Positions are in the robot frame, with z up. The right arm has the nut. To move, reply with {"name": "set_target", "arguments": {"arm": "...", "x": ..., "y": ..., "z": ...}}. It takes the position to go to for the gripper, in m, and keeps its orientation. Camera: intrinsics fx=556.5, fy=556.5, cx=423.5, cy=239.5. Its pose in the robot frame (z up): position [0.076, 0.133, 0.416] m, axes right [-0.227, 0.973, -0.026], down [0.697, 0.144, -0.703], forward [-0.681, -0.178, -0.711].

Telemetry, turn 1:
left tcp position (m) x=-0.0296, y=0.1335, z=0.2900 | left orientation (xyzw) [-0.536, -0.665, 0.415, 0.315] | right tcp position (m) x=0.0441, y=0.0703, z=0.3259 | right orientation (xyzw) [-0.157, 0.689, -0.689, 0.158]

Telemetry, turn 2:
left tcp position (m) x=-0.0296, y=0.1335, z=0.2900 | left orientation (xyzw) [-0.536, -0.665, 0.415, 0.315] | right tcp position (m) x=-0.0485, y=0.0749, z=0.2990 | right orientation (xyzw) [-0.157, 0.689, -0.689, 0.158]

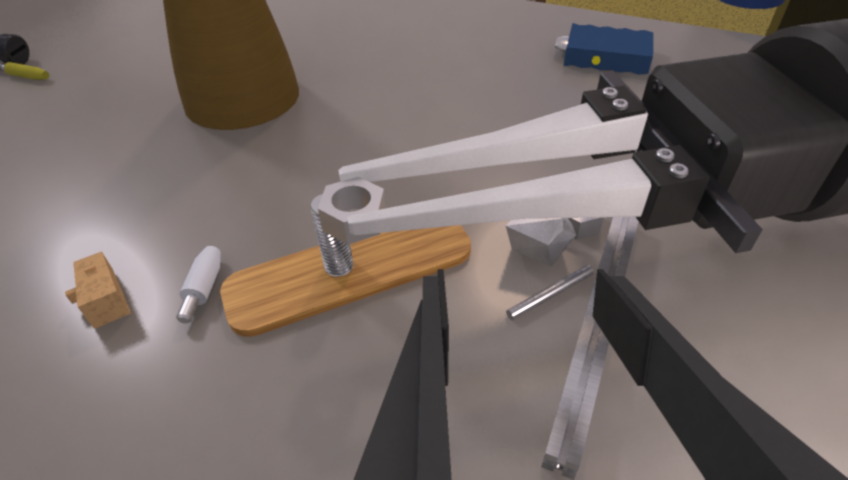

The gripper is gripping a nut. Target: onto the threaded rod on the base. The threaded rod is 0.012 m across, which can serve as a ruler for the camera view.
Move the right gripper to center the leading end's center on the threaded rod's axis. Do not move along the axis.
{"name": "set_target", "arguments": {"arm": "right", "x": -0.0606, "y": 0.0596, "z": 0.2990}}
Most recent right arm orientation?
[-0.157, 0.689, -0.689, 0.158]
